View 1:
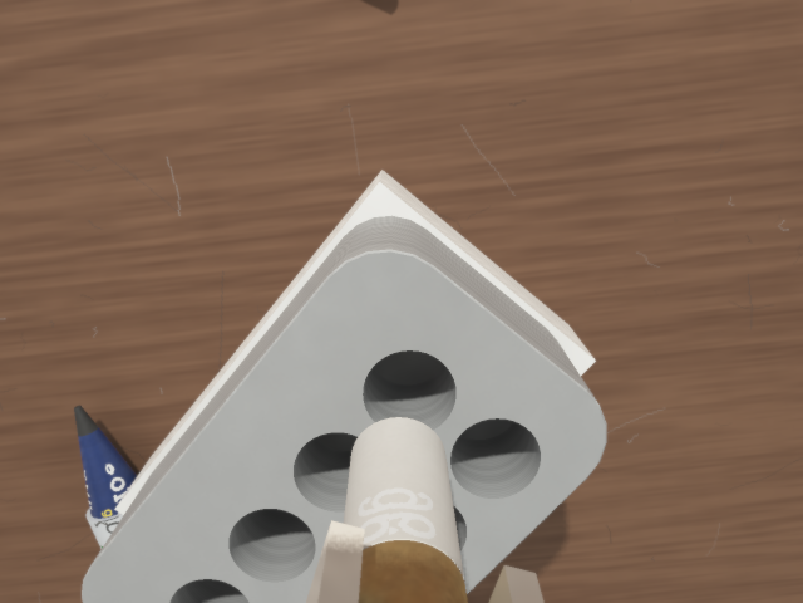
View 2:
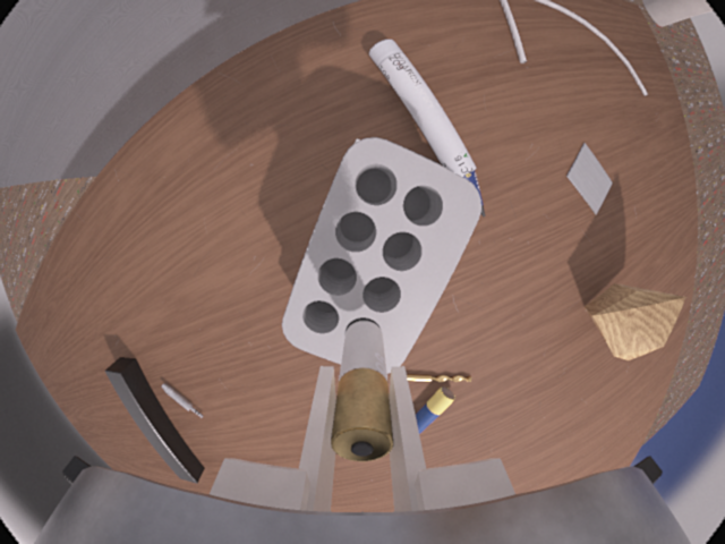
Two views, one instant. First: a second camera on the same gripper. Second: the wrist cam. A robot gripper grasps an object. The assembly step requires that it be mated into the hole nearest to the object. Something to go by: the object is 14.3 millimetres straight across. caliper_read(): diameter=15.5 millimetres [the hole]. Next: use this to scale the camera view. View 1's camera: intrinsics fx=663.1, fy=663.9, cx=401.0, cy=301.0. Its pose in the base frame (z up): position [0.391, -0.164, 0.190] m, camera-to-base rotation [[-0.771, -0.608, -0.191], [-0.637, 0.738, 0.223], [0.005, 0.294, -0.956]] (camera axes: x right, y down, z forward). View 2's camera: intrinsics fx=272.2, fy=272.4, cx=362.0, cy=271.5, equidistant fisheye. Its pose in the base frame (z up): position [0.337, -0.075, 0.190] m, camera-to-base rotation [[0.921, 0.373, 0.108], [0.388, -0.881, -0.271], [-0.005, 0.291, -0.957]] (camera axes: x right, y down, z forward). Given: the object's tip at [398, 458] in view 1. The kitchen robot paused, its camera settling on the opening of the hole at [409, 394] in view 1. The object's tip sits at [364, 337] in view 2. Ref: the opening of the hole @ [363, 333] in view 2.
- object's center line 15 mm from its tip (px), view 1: [399, 519]
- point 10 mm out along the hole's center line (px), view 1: [410, 422]
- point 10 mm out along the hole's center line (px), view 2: [363, 346]
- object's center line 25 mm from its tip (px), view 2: [363, 379]
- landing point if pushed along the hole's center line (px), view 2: [364, 322]
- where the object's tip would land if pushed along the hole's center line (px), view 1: [398, 421]
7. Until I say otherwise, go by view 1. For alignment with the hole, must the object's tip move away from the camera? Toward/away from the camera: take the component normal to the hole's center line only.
no
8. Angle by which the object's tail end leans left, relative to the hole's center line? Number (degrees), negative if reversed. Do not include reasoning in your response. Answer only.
0
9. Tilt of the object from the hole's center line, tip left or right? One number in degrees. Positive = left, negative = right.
0
